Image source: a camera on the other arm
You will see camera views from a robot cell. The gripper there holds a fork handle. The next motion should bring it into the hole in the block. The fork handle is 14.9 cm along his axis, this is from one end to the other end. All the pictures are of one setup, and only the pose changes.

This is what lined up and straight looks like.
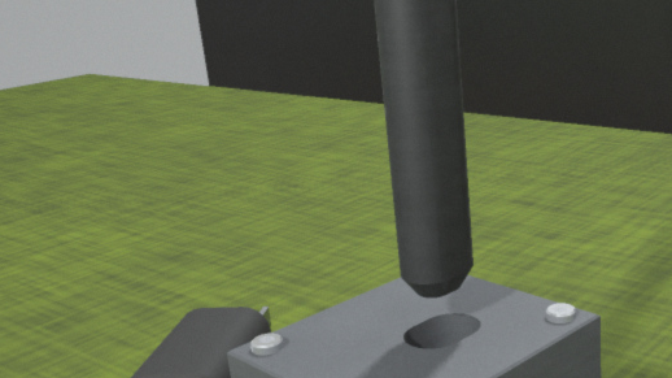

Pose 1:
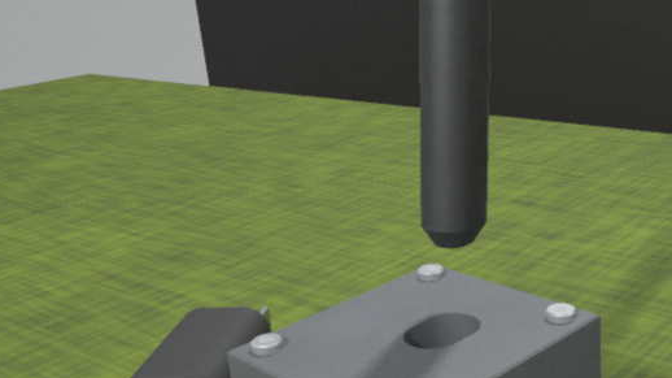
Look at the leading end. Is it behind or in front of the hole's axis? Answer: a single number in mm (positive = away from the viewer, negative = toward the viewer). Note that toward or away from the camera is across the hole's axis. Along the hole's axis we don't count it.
10.7
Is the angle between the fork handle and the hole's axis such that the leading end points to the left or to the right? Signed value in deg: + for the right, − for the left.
-4
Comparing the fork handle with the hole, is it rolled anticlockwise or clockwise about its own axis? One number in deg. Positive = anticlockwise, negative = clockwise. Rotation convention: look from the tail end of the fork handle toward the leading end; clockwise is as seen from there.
11
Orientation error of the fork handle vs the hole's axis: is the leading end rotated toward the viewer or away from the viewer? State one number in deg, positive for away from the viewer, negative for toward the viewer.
-4

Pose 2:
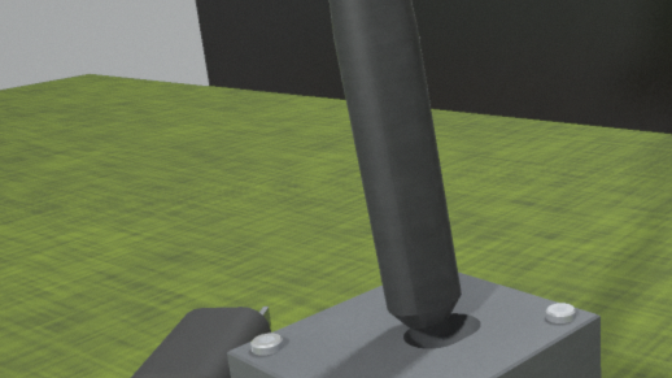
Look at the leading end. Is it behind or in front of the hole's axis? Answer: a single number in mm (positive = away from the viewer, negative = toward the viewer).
2.9
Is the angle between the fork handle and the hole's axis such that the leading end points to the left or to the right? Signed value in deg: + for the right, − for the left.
5
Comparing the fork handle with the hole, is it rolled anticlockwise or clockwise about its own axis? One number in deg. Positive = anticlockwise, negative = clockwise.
-18
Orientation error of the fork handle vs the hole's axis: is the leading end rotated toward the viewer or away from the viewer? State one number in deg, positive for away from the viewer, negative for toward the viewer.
-1

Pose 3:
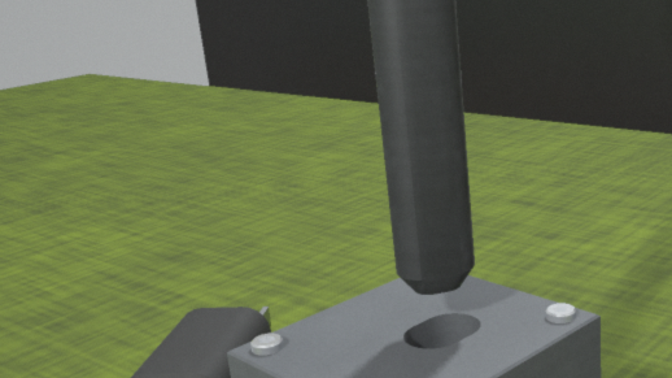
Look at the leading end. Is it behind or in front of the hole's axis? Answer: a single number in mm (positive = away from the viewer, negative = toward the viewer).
0.3
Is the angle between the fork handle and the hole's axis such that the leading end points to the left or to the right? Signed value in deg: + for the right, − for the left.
0
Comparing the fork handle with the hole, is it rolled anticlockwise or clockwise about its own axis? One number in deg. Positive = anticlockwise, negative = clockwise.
-30
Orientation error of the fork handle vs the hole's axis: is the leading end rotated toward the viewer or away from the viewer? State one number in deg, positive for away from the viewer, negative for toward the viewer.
-1

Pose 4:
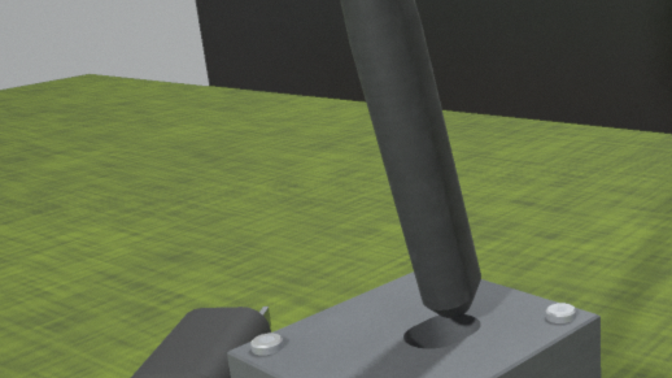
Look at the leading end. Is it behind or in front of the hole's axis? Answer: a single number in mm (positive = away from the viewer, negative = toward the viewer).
4.6
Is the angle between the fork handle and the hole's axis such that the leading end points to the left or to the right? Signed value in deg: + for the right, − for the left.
9
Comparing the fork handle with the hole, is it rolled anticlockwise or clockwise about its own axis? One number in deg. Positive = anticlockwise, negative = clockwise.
26
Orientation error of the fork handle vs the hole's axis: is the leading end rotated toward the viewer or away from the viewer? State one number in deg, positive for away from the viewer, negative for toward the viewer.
9

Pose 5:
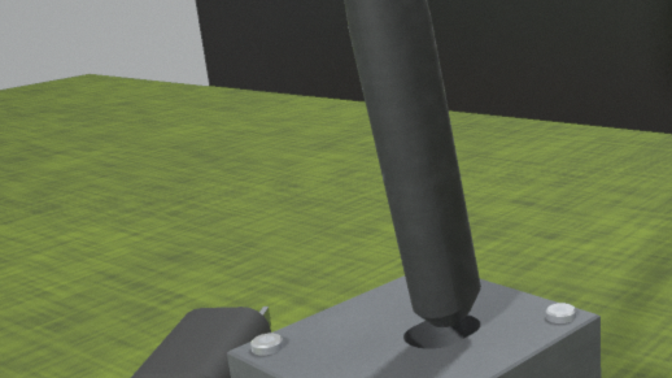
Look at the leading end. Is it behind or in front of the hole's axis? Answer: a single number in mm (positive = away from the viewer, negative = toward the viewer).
-1.9
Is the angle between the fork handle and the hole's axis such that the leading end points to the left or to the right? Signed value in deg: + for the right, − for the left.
6
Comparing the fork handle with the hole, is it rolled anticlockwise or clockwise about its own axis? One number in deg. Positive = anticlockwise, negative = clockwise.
10
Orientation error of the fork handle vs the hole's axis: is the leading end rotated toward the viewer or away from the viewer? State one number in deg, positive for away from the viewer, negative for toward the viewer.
6

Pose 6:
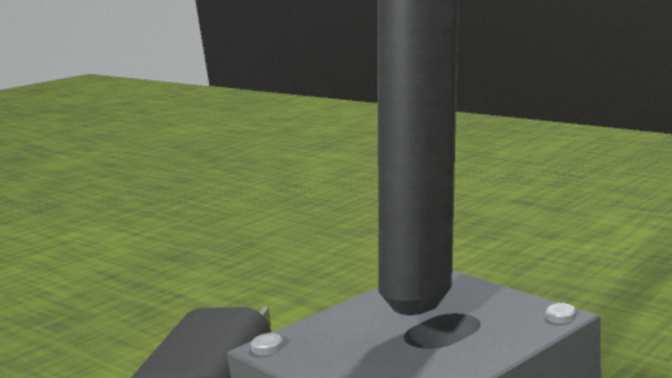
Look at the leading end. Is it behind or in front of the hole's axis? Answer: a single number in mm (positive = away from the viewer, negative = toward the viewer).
-0.8
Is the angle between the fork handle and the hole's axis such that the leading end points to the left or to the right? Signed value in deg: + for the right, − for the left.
-5
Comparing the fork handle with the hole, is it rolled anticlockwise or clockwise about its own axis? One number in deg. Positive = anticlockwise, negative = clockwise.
0
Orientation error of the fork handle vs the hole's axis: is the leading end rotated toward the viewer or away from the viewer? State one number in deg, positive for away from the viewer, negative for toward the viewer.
-3

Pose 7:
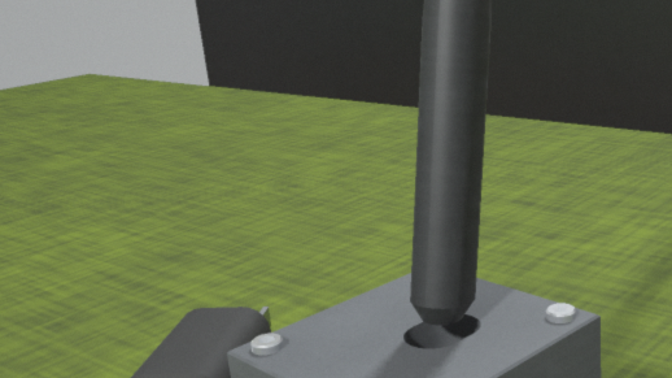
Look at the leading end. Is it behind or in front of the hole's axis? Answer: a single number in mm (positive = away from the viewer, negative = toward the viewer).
0.6
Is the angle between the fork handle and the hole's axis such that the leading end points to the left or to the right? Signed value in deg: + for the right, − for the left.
-7
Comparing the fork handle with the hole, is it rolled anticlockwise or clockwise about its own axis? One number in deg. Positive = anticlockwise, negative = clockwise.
19
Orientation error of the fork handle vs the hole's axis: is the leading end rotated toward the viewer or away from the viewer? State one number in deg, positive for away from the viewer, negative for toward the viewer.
-9
